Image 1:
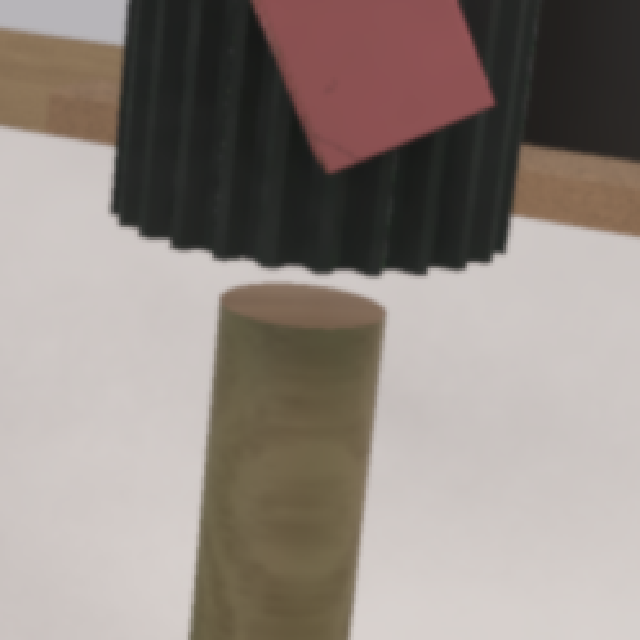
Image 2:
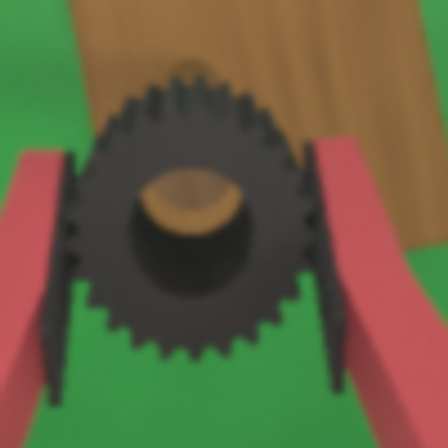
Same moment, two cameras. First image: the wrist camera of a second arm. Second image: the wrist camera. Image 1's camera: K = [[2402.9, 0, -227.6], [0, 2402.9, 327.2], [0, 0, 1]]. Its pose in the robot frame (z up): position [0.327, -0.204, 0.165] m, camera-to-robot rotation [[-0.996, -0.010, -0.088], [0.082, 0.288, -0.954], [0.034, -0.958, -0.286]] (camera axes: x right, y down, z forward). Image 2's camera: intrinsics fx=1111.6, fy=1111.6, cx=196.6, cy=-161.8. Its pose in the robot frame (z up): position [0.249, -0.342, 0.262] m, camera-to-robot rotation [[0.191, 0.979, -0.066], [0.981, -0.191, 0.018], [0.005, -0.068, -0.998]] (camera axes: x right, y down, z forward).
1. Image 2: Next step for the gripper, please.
It's lined up and straight, so guide it straight on.
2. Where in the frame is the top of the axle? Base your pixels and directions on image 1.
[302, 304]
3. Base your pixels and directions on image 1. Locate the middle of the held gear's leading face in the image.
[305, 224]
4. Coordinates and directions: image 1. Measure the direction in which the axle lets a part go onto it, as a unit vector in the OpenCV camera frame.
[-0.03, 0.96, 0.29]
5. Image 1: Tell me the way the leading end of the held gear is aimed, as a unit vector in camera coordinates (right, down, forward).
[-0.04, 0.96, 0.29]
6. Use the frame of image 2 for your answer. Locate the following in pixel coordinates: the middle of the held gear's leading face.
[191, 180]
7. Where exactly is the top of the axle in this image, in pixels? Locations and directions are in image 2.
[191, 167]
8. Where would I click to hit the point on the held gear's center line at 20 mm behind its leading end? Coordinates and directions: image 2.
[191, 226]
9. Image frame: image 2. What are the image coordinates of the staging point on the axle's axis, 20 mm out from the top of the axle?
[191, 211]
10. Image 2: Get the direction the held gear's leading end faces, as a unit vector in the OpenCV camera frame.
[0.00, 0.08, 1.00]
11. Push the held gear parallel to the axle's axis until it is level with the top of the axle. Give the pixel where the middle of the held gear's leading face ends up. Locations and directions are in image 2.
[191, 170]
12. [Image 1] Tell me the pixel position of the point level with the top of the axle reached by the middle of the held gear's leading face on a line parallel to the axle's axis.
[297, 304]
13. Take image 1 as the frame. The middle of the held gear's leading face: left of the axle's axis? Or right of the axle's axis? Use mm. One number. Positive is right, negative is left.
-0.3
